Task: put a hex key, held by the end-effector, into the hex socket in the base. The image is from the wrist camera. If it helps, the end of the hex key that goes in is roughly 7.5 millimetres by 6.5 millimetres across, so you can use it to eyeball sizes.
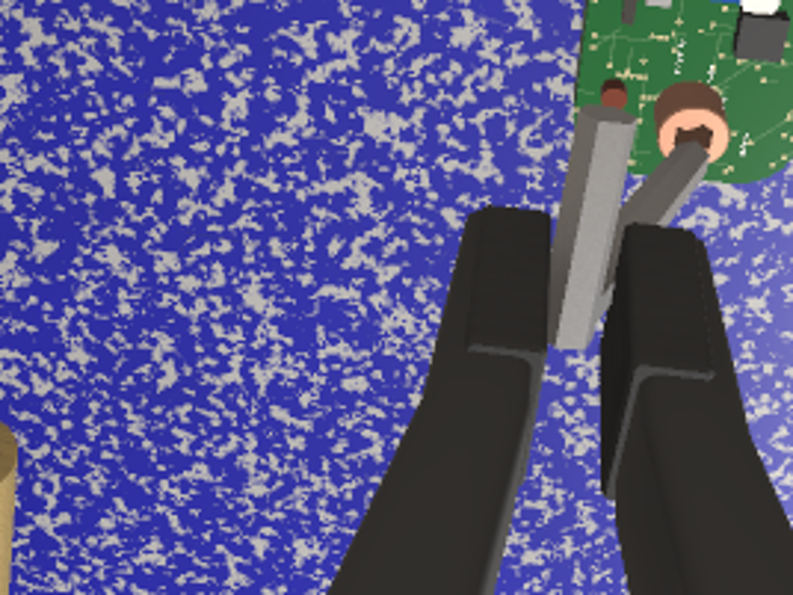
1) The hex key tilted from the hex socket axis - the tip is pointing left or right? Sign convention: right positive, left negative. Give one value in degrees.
14

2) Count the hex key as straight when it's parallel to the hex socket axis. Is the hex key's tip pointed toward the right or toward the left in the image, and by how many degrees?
Toward the right, 14°

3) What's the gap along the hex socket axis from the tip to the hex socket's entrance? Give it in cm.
0.52 cm

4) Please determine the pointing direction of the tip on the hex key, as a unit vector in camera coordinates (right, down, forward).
[0.37, -0.15, 0.92]

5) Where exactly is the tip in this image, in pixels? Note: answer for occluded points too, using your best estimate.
(691, 158)

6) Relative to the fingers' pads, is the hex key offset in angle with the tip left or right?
Right

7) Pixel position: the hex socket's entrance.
(693, 138)

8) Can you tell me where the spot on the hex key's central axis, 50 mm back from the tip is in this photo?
(620, 246)

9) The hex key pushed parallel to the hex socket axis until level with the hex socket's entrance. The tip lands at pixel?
(689, 143)

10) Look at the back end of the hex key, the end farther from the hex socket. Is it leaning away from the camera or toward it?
Toward it

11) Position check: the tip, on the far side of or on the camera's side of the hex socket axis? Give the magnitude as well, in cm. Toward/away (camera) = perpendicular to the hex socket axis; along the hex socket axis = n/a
Far side, 0.10 cm

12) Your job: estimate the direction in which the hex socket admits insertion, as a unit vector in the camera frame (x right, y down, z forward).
[0.06, -0.46, 0.88]

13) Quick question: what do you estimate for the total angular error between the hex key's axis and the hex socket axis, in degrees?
25°
